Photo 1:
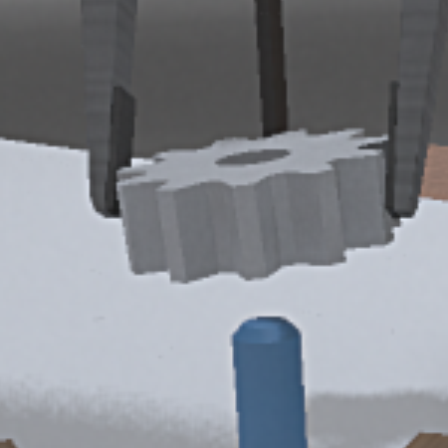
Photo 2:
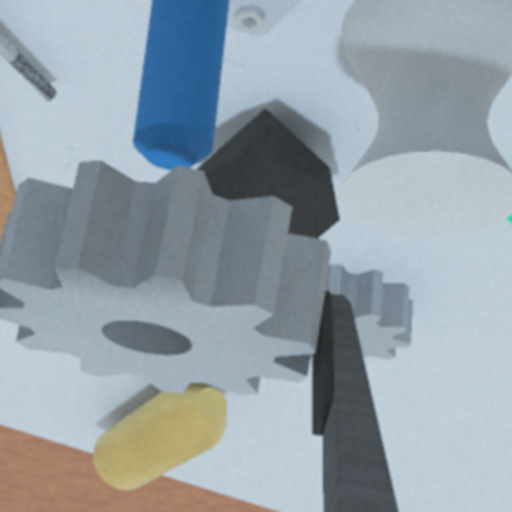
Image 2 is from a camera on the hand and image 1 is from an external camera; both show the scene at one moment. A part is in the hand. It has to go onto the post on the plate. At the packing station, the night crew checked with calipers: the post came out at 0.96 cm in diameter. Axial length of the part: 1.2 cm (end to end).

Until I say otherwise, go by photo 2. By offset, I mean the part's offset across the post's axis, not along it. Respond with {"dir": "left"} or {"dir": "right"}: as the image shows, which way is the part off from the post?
{"dir": "right"}
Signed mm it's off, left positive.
-0.7 mm
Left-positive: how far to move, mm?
0.7 mm
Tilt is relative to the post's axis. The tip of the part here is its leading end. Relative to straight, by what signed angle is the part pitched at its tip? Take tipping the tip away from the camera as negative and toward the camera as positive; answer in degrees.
+2°
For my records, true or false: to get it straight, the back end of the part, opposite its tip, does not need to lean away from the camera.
True
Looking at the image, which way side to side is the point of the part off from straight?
Right
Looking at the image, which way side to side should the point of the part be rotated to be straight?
Left
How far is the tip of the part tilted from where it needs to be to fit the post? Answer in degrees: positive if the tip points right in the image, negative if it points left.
+4°
